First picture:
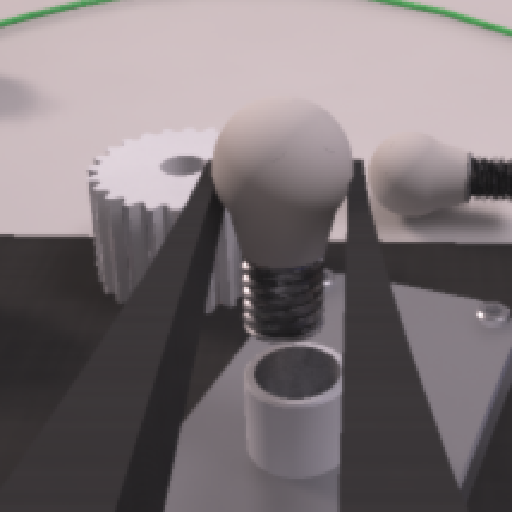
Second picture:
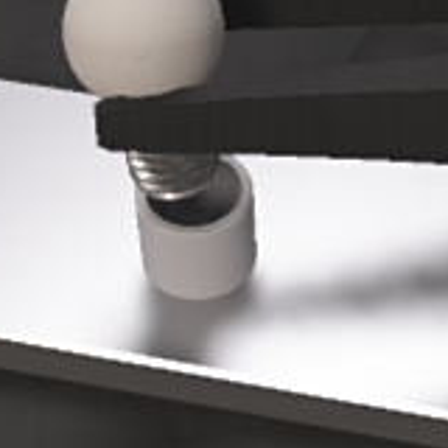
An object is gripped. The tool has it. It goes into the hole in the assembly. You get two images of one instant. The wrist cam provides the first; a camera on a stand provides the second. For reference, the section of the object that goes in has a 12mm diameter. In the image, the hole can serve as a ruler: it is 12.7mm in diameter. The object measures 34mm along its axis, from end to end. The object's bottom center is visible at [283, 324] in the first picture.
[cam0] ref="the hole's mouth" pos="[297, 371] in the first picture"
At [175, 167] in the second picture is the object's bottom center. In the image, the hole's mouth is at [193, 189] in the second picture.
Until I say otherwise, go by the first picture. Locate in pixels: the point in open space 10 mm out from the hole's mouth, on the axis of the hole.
[295, 314]

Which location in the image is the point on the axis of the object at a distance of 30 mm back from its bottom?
[282, 128]

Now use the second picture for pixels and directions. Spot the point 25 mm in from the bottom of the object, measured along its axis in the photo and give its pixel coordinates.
[142, 27]

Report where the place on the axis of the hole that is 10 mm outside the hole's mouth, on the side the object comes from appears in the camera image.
[189, 137]

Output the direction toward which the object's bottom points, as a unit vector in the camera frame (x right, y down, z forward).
[0.15, 0.57, 0.81]

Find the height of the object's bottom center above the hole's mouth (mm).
6.8 mm

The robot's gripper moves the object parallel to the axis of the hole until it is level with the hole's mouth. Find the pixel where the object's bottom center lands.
[179, 202]

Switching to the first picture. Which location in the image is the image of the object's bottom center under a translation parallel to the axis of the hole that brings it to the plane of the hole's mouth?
[285, 363]

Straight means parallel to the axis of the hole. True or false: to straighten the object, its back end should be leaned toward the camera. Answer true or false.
true

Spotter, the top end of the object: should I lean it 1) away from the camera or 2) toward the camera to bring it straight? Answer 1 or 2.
2

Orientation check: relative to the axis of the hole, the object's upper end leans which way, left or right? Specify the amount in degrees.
right, 1.2°

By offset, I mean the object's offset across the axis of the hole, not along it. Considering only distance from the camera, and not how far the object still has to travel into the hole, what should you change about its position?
Move it closer to the camera

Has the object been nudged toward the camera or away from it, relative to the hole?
Away from it

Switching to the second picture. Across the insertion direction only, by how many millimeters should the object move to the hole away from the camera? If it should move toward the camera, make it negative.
+2.0 mm
